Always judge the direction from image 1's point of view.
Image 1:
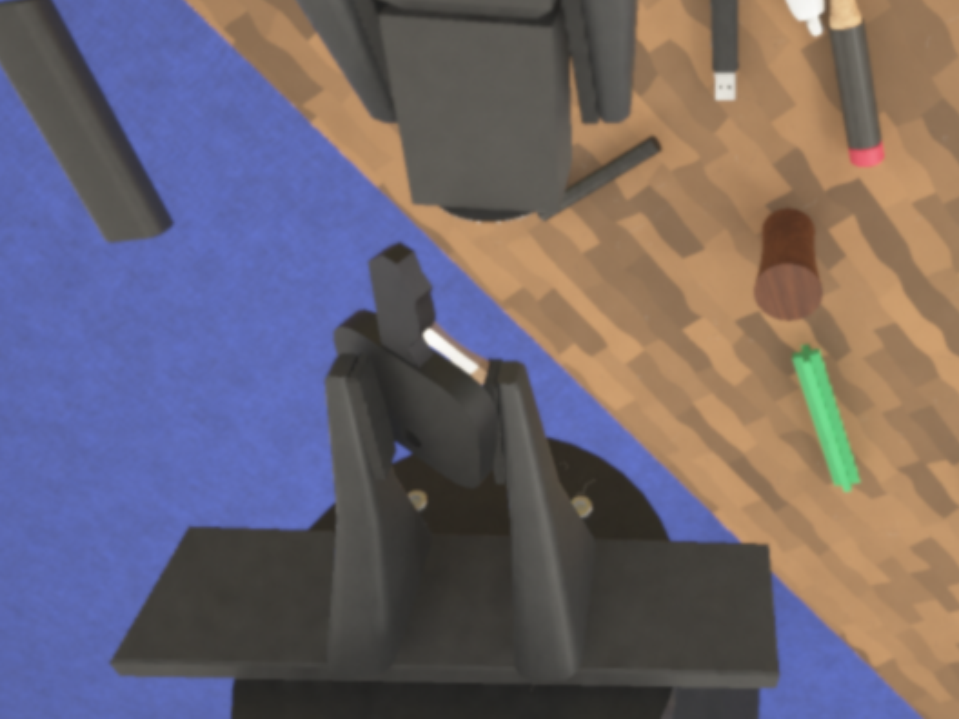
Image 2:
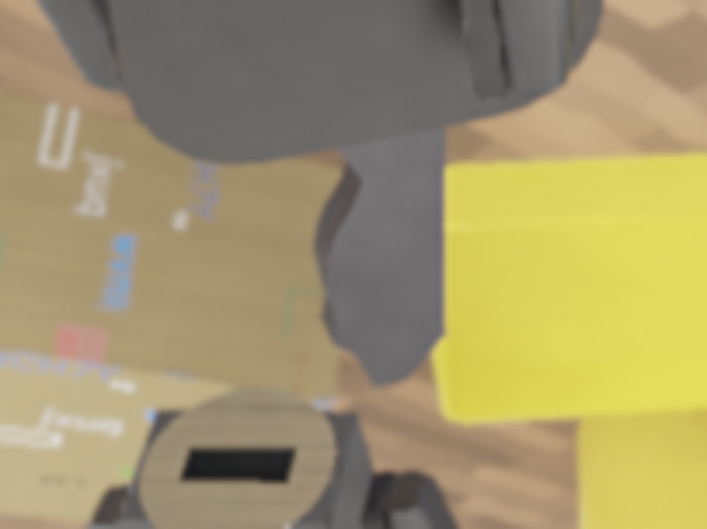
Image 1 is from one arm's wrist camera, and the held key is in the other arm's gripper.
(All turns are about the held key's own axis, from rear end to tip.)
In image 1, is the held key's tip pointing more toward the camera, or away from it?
Toward

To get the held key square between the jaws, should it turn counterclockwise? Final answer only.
Yes
